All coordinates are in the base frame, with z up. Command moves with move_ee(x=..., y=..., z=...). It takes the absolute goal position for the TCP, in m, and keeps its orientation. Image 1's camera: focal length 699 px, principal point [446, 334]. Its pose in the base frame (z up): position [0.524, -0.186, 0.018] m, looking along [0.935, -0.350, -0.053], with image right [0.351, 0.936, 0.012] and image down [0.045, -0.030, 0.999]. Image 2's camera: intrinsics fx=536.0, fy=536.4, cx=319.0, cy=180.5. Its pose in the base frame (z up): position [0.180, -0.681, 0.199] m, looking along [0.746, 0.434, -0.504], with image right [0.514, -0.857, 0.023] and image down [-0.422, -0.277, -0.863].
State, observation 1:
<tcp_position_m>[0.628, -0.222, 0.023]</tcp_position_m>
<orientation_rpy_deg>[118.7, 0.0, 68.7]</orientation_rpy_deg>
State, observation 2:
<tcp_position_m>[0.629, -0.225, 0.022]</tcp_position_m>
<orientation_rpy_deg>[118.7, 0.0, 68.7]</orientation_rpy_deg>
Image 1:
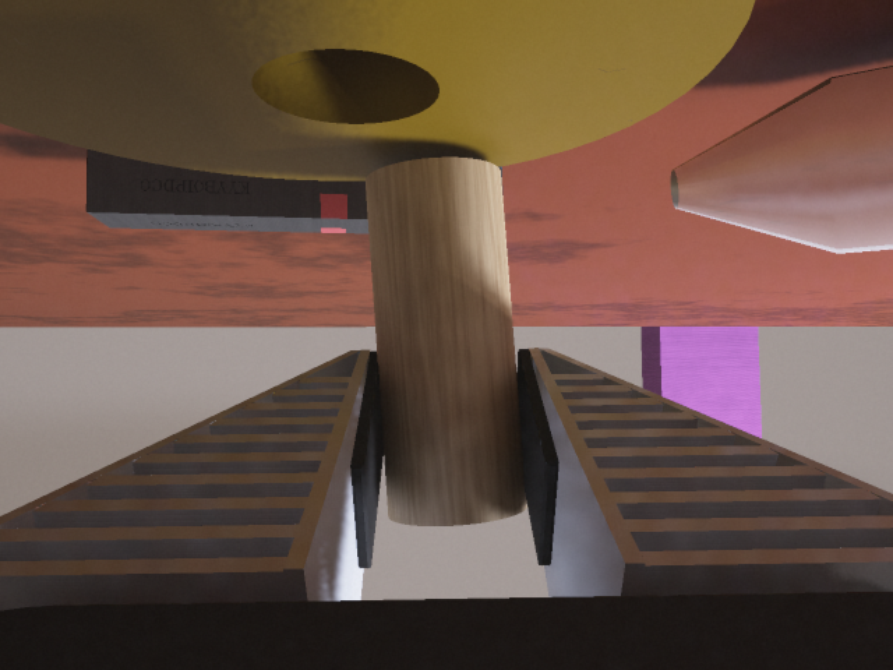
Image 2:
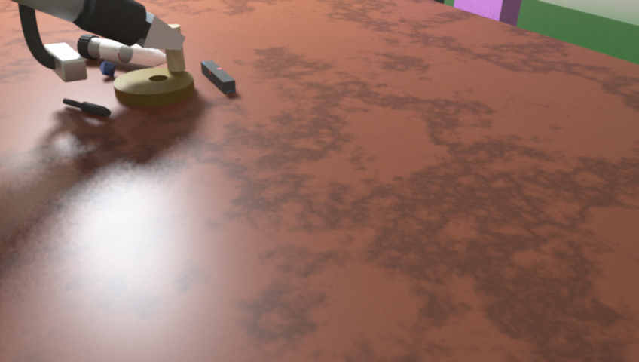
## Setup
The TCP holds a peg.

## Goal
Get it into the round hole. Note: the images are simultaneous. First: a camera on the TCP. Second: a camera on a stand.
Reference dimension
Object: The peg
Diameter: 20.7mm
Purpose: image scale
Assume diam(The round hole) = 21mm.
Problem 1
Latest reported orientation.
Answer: [118.7, 0.0, 68.7]
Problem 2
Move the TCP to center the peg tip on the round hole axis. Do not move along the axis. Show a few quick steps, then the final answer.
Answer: Now at [0.629, -0.225, 0.022]
Move by [-0.029, 0.001, 0.000]
x: 0.629 - 0.029 = 0.600
y: -0.225 + 0.001 = -0.224
z: 0.022 + 0.000 = 0.022
Answer: move_ee(x=0.600, y=-0.224, z=0.022)
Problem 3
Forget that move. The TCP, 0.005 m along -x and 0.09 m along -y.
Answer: move_ee(x=0.624, y=-0.315, z=0.022)
